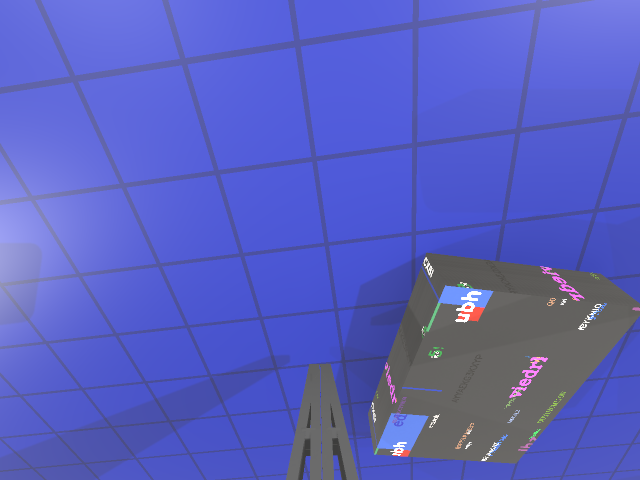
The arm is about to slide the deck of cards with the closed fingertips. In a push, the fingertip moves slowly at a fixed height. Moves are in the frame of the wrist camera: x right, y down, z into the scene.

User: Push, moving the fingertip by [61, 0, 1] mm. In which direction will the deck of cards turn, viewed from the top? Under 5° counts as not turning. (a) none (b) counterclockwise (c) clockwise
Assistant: c

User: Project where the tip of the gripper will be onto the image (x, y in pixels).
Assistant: [480, 366]

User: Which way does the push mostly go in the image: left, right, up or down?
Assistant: right

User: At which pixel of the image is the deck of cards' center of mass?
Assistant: [477, 372]
